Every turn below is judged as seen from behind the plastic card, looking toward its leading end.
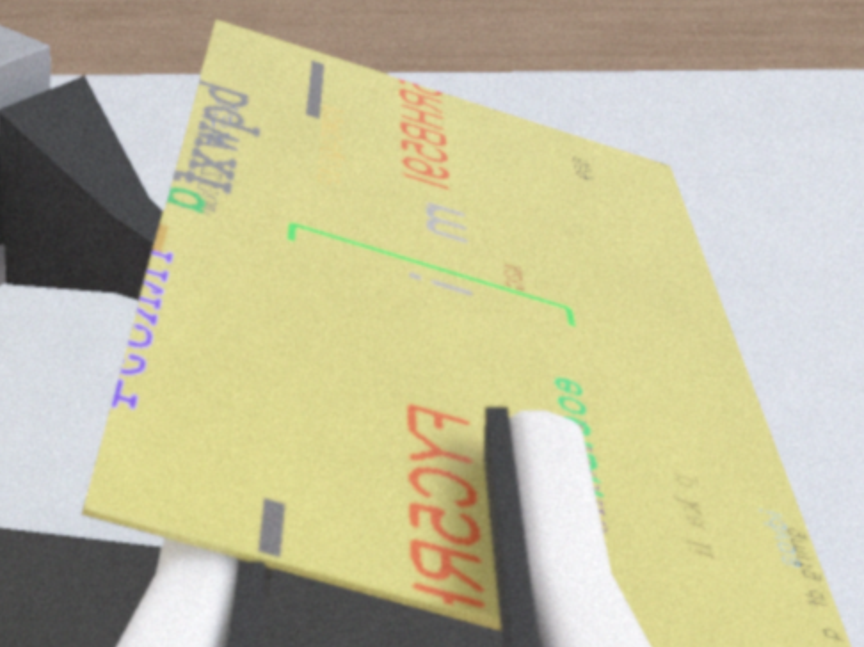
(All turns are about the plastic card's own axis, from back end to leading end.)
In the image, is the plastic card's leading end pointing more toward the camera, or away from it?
away
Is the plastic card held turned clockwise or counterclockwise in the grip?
clockwise
